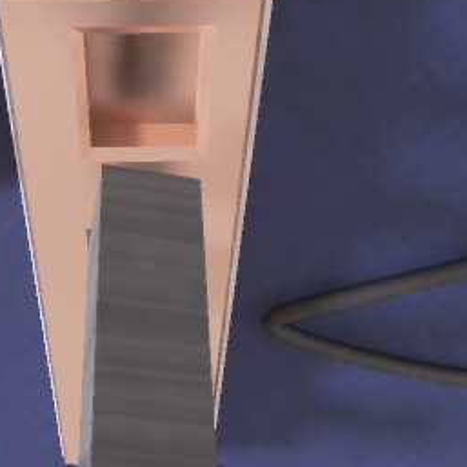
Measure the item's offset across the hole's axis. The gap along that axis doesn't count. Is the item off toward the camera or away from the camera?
away from the camera

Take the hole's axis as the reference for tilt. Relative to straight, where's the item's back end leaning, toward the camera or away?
It's leaning away from the camera.

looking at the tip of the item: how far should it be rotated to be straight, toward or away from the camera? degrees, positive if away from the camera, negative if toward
+5°

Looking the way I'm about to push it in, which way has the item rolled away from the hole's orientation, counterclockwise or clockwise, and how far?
Clockwise, 11°.
